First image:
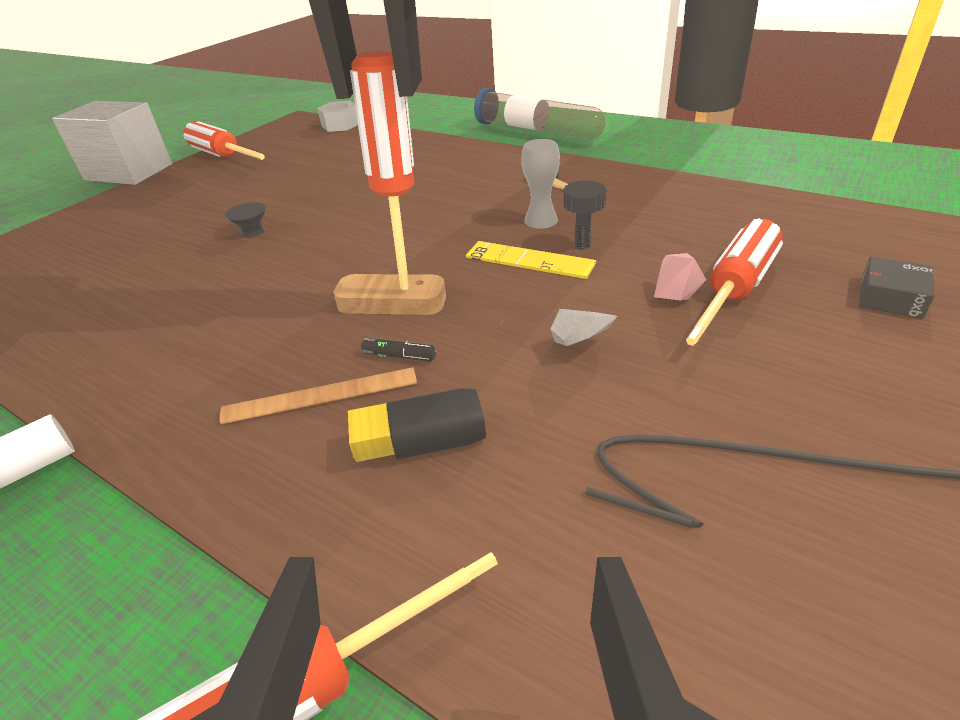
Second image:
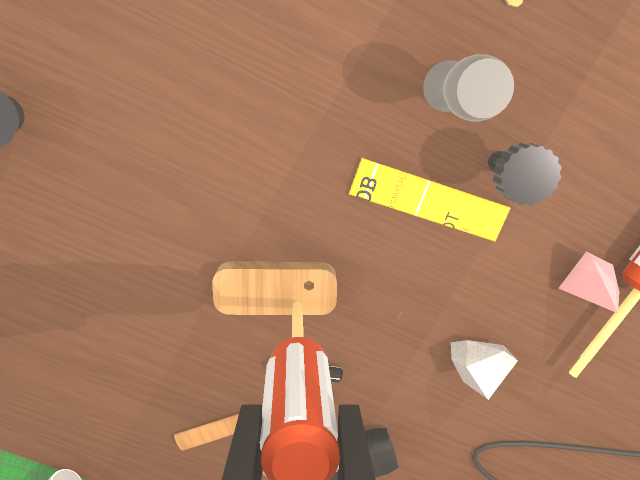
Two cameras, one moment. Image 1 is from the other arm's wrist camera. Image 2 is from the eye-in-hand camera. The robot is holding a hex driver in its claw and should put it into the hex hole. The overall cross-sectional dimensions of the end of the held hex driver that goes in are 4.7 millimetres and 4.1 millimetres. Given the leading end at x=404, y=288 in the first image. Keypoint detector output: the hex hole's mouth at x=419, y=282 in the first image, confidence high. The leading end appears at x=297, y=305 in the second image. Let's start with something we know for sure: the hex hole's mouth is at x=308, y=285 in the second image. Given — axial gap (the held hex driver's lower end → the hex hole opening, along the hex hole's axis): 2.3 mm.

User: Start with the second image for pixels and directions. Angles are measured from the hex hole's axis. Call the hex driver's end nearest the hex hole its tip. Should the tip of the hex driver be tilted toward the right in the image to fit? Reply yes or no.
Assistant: yes

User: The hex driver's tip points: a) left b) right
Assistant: a

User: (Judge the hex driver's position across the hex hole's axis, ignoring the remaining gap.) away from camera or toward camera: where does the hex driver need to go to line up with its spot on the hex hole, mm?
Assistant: toward camera, 9.4 mm

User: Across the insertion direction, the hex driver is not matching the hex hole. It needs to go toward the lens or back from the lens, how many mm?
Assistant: Toward the lens, 9.4 mm.

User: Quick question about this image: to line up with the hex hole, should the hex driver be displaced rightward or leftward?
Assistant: It should be displaced rightward.

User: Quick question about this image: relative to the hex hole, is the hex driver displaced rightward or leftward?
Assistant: It's displaced leftward.

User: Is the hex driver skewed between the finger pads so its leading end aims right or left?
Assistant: Left

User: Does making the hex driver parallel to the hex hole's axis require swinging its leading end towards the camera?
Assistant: Yes

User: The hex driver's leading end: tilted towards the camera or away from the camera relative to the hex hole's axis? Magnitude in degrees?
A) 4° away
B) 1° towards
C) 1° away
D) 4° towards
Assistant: A

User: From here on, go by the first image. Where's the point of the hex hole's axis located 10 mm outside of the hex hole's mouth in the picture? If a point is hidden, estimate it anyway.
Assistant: x=416, y=266

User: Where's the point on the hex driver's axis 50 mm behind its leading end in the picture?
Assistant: x=393, y=195

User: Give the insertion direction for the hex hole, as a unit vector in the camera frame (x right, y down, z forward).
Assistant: [0.07, 0.77, 0.64]

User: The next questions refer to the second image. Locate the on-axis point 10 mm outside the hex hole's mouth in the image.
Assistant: x=308, y=294

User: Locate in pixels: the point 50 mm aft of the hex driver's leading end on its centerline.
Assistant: x=298, y=355

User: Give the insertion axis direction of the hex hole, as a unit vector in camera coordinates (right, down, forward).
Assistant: [-0.02, -0.31, 0.95]

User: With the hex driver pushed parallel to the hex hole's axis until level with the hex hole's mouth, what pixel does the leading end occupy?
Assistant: x=297, y=303

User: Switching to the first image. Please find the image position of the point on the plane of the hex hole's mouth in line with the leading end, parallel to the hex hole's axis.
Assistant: x=405, y=292

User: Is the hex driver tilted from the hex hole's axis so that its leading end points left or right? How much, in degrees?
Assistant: Left, 3°

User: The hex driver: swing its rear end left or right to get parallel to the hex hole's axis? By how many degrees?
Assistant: Left, 3°

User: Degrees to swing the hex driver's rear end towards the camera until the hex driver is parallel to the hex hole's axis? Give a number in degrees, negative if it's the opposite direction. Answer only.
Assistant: 3

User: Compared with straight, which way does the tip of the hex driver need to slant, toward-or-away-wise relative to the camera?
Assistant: Away from the camera
